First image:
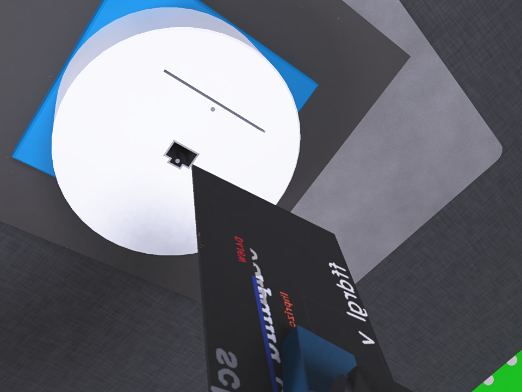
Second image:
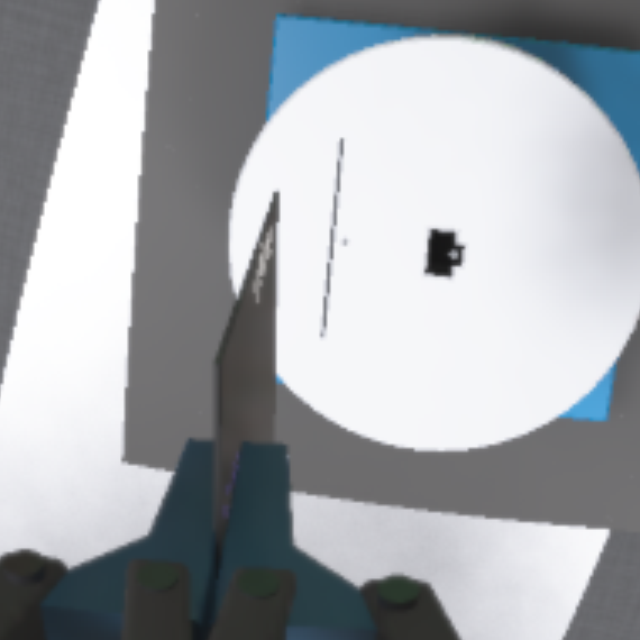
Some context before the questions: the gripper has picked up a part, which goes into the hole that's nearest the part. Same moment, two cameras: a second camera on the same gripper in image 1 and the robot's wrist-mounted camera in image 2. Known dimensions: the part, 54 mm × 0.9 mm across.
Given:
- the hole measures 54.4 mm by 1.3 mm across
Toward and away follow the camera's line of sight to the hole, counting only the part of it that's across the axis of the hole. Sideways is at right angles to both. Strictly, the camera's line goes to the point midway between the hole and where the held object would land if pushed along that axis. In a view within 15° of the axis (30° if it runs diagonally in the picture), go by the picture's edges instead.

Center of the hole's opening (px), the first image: [217, 102]
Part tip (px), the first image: [267, 201]
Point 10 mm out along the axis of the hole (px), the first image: [221, 110]
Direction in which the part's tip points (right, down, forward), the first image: [-0.14, -0.54, 0.83]
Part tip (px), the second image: [274, 329]
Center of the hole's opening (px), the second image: [332, 240]
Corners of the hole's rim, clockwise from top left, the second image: [339, 141], [344, 141], [325, 335], [320, 335]
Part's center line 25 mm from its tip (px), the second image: [262, 380]
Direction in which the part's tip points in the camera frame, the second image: [0.01, -0.12, 0.99]
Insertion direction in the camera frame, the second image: [0.13, -0.04, 0.99]
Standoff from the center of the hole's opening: 0.086 m
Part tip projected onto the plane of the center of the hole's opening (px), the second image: [338, 241]
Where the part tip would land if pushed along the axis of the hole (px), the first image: [214, 105]
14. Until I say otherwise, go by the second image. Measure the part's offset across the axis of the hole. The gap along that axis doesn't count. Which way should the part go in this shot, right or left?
It should go left.
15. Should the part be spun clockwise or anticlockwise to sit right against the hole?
clockwise
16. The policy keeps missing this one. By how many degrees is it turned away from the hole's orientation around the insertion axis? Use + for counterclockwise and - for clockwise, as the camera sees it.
3.5°
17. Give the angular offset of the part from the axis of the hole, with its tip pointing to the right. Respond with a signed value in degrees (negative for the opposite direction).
-6.7
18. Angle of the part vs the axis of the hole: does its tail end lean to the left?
No
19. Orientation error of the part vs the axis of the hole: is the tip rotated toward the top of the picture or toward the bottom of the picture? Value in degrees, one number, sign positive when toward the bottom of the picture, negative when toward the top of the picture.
-4.0
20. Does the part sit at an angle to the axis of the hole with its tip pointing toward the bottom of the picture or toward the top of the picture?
Up
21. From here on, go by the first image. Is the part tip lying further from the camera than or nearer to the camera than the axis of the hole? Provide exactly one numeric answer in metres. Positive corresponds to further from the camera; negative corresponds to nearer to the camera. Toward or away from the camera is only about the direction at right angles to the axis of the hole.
+0.001
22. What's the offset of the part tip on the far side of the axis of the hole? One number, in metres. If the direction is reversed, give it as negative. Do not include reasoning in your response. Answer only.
+0.001
